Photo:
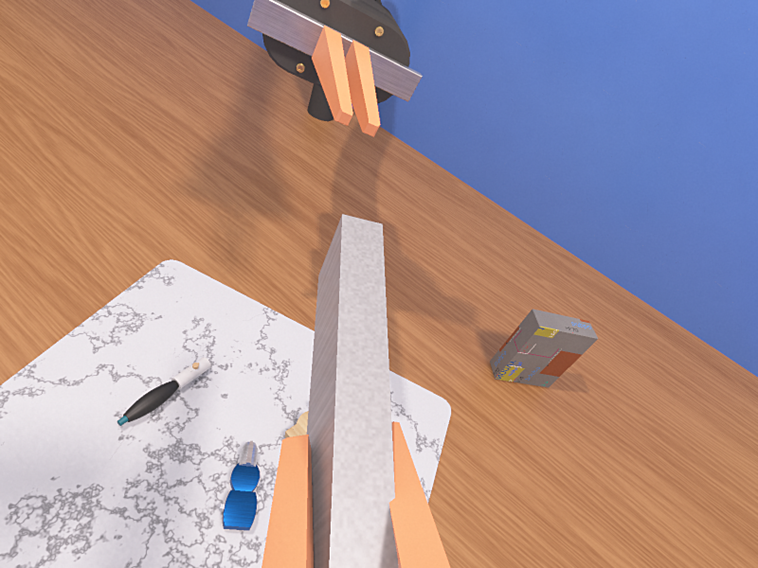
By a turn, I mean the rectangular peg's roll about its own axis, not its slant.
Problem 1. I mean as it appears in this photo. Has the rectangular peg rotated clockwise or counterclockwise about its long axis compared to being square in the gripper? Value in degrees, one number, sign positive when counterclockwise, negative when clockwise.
-20

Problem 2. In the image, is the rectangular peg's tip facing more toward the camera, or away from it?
Away

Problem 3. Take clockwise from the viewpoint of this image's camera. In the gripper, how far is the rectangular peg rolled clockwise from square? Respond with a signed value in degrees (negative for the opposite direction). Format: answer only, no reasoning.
20
